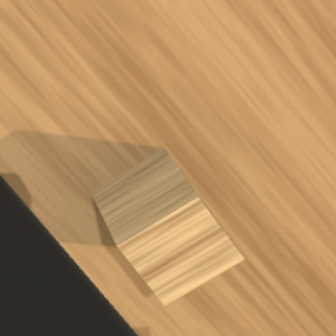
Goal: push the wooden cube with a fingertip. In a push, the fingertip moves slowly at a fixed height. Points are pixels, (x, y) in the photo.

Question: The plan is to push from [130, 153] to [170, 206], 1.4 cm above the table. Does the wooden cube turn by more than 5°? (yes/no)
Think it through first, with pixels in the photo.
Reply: In the photo, it goes mostly down.
The center of mass is at [164, 224]. Projected to the push's height, it's at [160, 218].
The push's line passes right of the center of mass.
Pushing down, right of the center of mass, turns it clockwise.
Answer: yes
